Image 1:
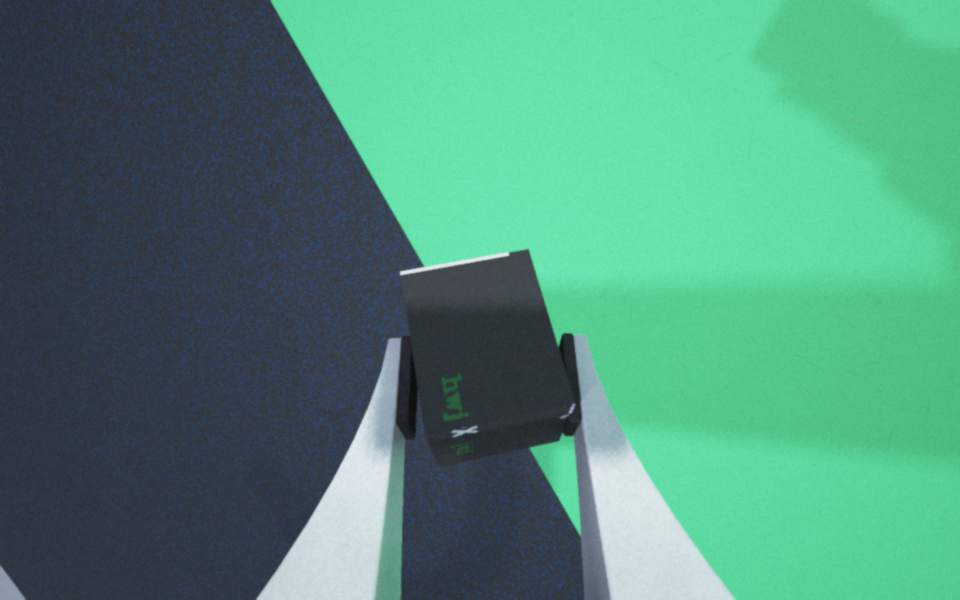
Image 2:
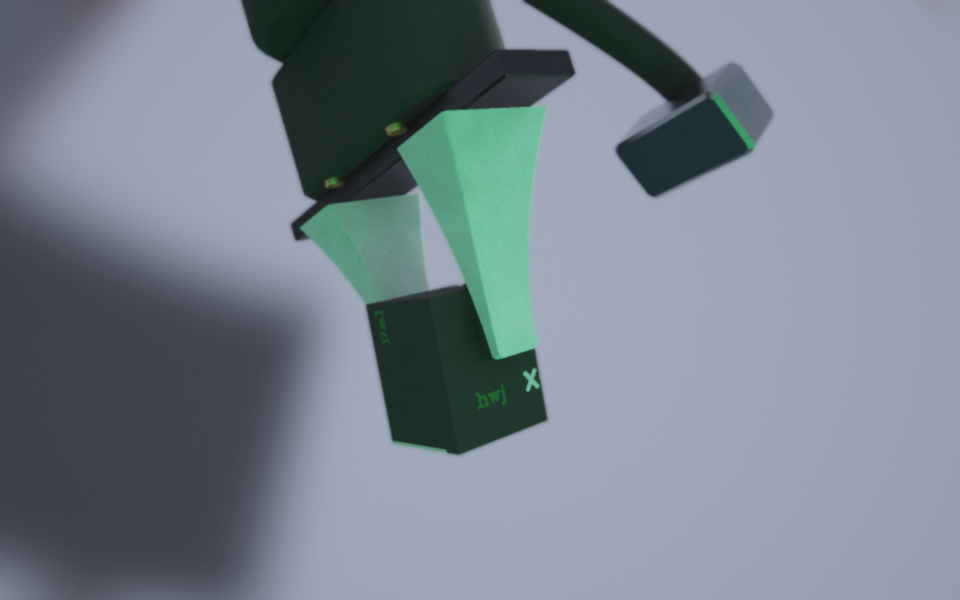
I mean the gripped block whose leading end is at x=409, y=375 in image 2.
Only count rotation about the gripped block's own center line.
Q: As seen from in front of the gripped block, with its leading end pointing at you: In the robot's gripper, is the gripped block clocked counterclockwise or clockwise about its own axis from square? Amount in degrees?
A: clockwise, 11°
